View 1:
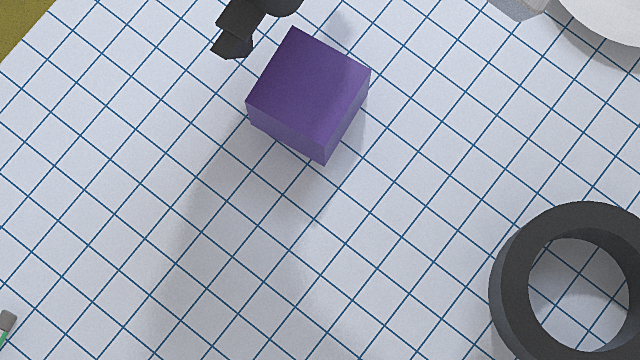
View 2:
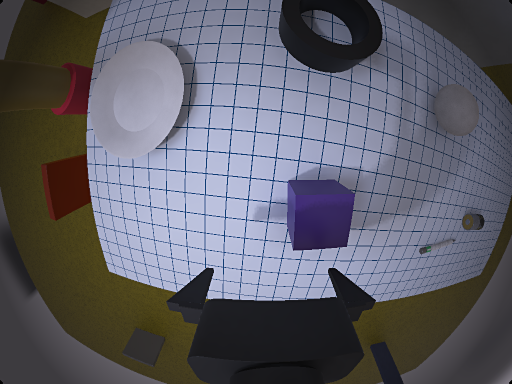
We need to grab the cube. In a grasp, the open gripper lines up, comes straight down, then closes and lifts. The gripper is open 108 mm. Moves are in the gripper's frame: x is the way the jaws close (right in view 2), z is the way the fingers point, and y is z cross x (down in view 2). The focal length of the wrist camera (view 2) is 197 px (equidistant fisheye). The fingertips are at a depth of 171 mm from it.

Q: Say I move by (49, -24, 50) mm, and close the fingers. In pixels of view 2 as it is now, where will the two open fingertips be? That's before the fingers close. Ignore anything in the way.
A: (266, 225) and (357, 224)

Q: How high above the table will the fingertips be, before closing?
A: 31 mm

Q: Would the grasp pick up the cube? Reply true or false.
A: true

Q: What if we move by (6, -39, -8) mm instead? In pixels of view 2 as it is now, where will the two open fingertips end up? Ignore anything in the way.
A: (214, 238) and (345, 238)

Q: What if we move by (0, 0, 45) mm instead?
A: (222, 245) and (317, 245)
